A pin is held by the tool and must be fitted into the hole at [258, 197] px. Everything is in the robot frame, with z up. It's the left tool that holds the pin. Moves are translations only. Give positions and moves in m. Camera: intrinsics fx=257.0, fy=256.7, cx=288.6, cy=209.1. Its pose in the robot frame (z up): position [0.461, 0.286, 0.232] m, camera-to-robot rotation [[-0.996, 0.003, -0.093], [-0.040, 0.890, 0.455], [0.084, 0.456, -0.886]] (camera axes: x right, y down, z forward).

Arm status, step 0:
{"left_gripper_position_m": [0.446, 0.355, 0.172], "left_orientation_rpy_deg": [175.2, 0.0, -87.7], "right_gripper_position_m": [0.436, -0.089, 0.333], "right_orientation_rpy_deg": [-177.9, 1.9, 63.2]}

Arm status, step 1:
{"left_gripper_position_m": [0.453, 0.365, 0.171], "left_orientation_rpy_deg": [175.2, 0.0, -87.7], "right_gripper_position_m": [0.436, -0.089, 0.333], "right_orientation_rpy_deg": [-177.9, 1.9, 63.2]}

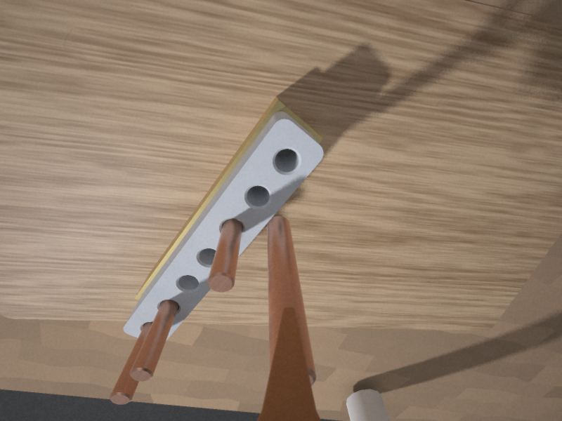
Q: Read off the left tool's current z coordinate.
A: 0.171 m
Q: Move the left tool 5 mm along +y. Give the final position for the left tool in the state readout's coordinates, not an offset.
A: [0.453, 0.370, 0.171]
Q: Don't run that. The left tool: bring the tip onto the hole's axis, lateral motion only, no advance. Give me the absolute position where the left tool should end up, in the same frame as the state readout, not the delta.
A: [0.466, 0.357, 0.171]
